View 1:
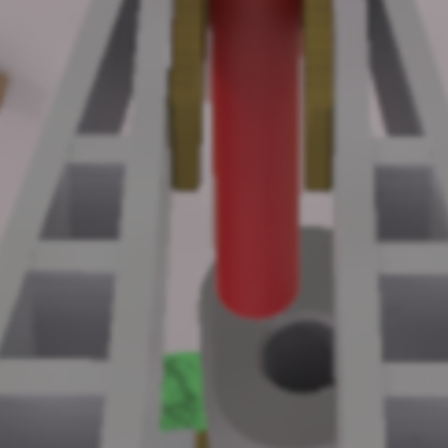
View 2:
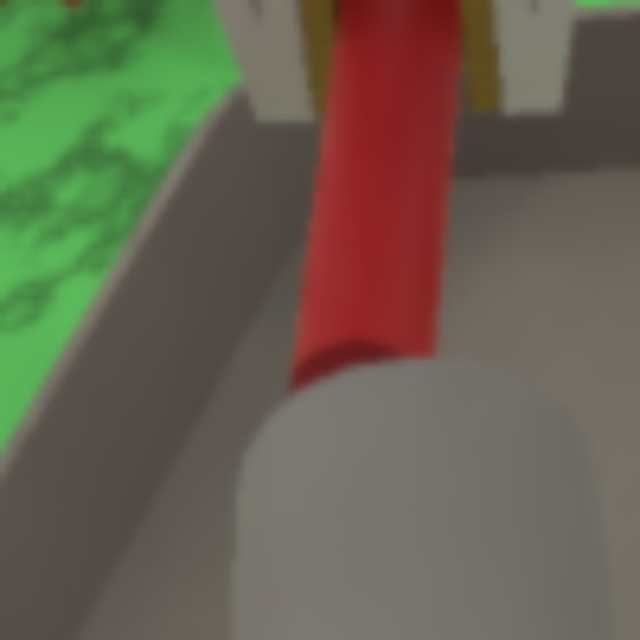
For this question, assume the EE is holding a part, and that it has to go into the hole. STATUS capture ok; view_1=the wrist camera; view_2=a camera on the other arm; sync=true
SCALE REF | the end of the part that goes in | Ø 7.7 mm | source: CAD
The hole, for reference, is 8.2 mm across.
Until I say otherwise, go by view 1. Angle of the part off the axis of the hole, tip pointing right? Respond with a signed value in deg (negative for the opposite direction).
-4.4
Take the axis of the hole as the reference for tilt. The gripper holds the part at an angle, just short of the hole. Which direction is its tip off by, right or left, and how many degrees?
Left, 4.4 degrees
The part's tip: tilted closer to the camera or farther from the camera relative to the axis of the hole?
farther
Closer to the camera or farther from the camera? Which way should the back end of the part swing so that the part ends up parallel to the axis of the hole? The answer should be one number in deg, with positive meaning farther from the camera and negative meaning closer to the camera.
+3.0
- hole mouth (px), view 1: [305, 352]
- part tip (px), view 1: [257, 283]
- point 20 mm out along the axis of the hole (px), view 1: [288, 206]
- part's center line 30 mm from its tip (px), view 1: [255, 54]
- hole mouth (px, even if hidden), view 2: [433, 523]
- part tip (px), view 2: [360, 395]
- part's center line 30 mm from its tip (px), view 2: [395, 72]
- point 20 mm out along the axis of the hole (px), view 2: [424, 294]
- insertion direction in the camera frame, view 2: [0.04, 0.60, -0.80]
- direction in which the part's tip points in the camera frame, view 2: [-0.04, 0.64, -0.77]
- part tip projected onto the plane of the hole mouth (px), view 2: [362, 521]
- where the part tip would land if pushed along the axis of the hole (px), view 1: [266, 358]
